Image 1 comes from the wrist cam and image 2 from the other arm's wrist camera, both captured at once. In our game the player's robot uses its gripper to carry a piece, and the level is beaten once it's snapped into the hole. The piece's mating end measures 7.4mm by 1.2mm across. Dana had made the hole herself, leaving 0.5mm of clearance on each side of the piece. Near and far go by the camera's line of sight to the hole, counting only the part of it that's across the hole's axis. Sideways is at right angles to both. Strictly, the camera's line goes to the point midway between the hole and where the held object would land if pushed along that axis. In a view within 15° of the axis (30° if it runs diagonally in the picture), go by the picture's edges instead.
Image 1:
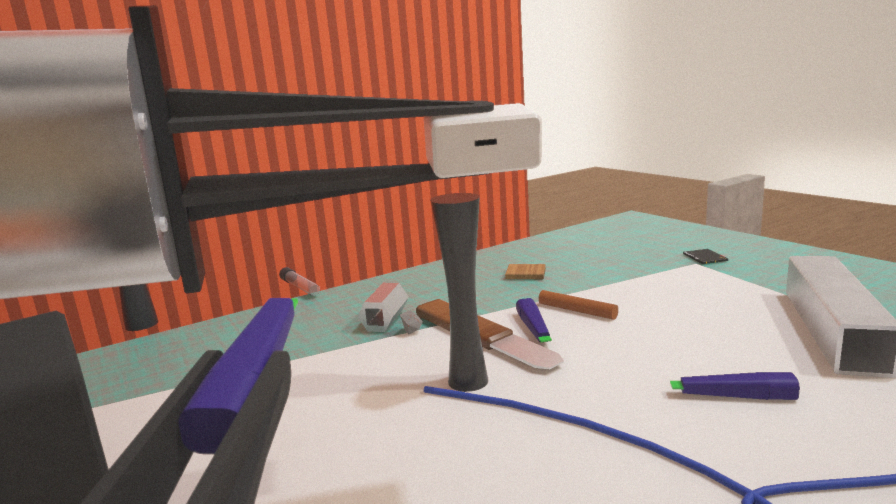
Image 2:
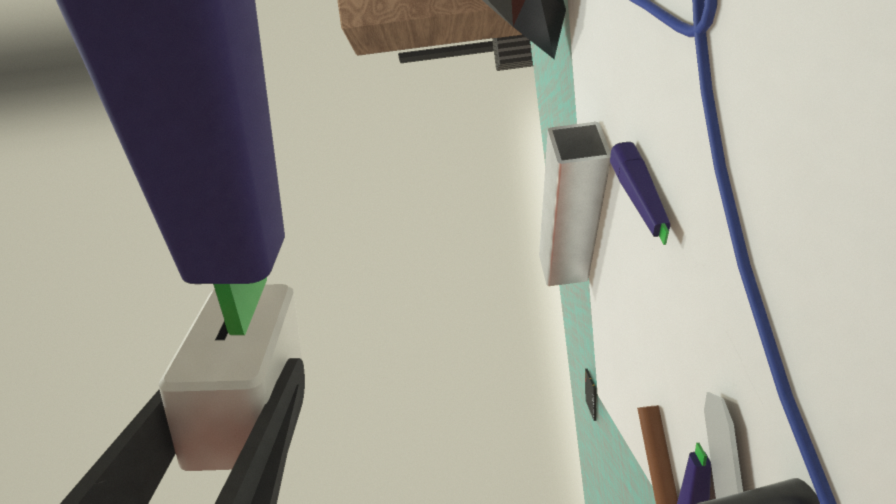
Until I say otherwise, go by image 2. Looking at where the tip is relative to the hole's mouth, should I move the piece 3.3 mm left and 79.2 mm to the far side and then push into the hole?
No. Tilt the piece's back end 5 deg right and 8 deg to the far side, pivoting on its tip. Turn it 4 deg counterclockwise, as seen from its back end. Then make that move, and guide it straight in.
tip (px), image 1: [285, 299]
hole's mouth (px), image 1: [485, 142]
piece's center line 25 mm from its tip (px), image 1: [262, 342]
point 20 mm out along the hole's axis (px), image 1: [498, 156]
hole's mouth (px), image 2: [224, 329]
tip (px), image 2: [249, 306]
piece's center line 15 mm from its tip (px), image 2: [205, 145]
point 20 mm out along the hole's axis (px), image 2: [210, 250]
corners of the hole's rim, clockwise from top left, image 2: [224, 319], [234, 319], [224, 340], [214, 340]
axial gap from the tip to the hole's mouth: 50.6 mm
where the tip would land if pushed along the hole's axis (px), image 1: [295, 237]
